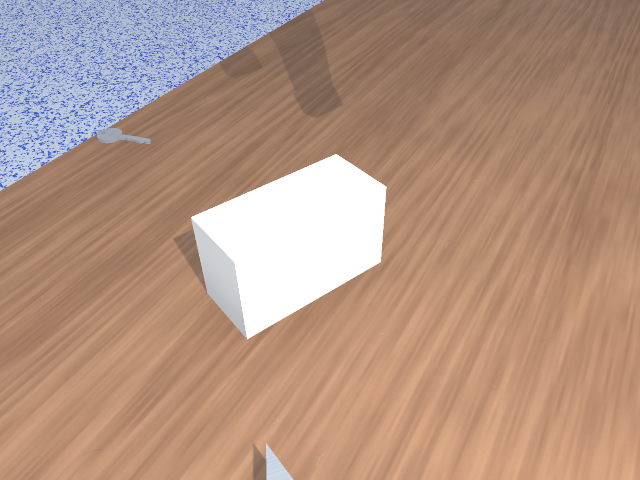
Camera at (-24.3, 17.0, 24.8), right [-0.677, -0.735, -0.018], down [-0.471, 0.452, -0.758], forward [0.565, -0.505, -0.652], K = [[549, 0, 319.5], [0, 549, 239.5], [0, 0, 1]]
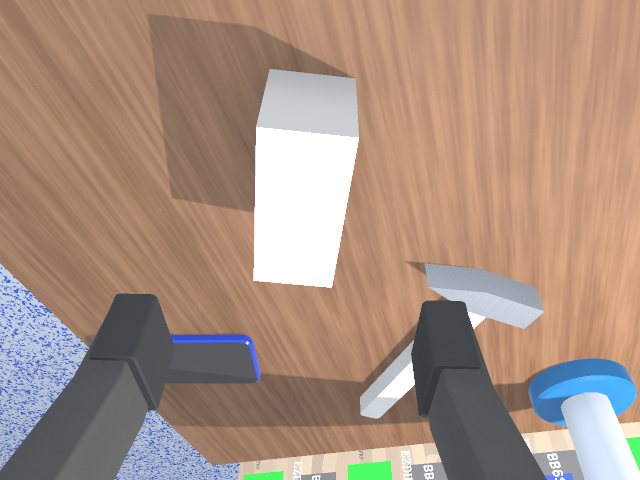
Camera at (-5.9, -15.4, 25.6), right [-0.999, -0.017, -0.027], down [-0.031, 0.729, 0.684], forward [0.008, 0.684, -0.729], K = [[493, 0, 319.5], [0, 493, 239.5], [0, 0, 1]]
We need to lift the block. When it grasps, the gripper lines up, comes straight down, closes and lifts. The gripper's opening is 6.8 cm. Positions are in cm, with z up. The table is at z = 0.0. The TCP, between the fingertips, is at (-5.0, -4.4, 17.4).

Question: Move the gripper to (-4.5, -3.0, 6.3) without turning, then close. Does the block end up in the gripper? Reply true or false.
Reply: false
